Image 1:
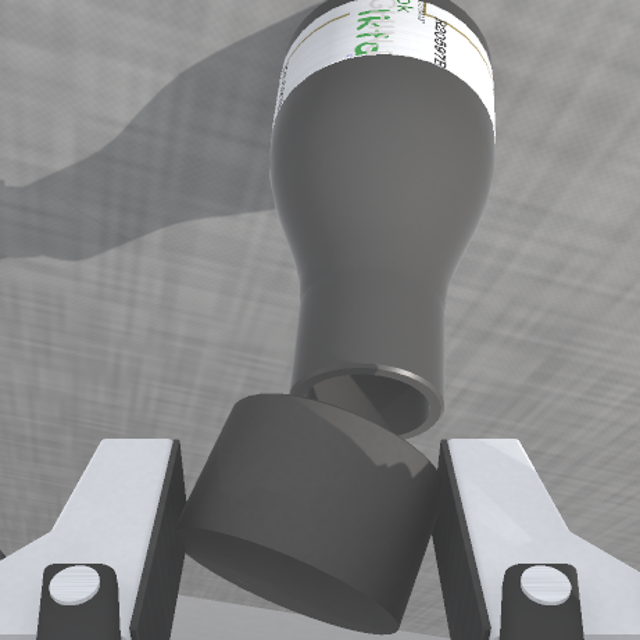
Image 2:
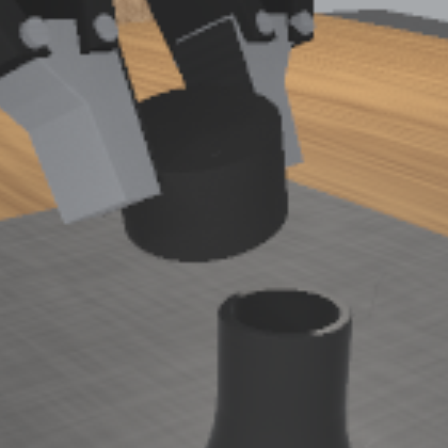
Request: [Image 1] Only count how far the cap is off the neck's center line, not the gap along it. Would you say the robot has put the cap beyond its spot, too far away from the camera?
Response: No

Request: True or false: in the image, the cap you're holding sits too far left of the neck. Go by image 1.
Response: True

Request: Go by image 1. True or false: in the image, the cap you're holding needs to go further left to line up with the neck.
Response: False

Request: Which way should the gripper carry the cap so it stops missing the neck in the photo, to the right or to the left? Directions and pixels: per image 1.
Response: It should carry it to the right.

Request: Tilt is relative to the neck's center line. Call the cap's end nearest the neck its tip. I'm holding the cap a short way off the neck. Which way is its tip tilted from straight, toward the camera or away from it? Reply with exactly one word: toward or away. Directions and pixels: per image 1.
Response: toward

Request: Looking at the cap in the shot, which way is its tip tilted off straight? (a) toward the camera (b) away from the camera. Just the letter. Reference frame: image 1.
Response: a

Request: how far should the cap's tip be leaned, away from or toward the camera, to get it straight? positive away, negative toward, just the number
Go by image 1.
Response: +4°

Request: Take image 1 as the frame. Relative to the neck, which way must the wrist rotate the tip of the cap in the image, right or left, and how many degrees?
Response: Left, 17 degrees
